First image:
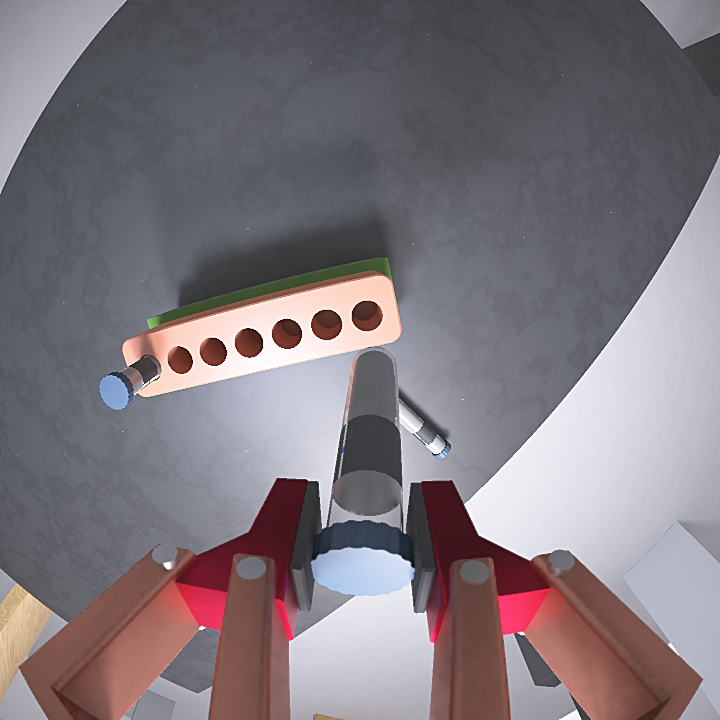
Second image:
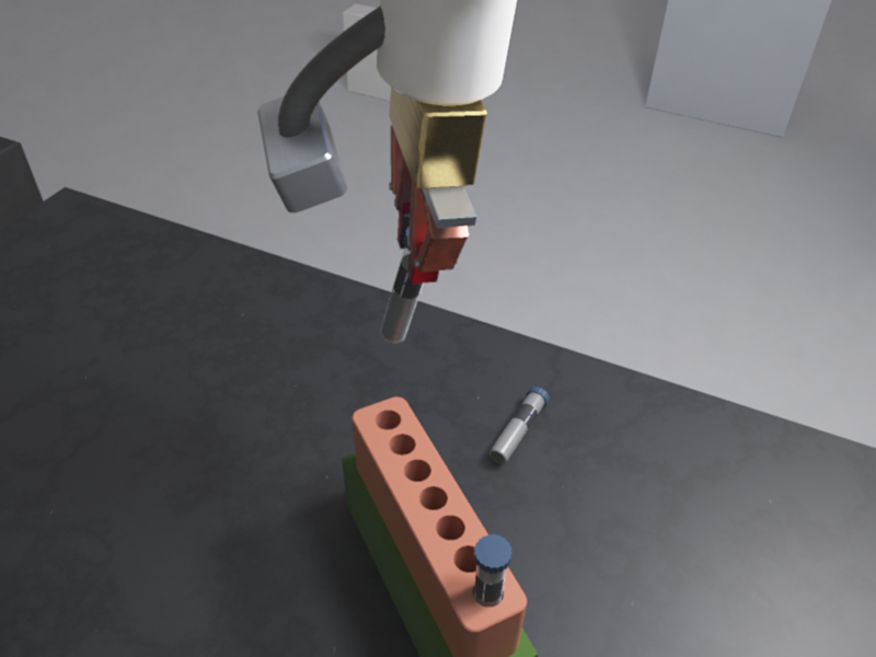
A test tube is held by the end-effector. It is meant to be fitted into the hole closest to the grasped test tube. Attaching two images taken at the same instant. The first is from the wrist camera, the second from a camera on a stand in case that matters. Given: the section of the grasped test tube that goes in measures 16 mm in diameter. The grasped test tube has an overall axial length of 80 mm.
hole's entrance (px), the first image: [367, 315]
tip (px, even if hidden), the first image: [374, 365]
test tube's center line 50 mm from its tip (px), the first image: [368, 466]
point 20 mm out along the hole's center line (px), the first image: [369, 322]
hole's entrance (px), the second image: [388, 419]
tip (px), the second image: [392, 334]
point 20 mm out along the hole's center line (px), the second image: [387, 400]
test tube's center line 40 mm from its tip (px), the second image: [407, 288]
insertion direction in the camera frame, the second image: [-0.02, 0.73, 0.69]
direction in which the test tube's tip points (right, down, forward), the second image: [-0.25, 0.67, 0.70]
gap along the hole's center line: 83 mm
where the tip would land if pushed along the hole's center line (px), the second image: [395, 422]
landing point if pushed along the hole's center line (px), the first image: [361, 323]

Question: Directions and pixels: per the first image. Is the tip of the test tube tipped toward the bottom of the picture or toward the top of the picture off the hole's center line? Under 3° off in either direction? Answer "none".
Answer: up

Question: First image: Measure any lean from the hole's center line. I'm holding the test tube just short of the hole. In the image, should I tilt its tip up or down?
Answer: Down

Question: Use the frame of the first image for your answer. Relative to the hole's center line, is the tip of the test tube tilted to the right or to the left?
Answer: right

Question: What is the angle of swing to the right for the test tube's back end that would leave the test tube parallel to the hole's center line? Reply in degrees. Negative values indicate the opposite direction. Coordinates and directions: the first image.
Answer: 6

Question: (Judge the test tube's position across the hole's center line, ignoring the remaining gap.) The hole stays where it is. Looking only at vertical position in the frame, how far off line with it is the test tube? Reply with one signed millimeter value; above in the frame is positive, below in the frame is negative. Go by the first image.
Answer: -4 mm

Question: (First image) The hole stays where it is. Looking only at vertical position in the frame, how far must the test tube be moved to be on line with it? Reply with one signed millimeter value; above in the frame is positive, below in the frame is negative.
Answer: +4 mm

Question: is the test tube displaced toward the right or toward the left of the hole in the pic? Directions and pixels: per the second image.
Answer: toward the right

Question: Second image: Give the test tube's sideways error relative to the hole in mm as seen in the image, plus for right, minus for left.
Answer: +5 mm
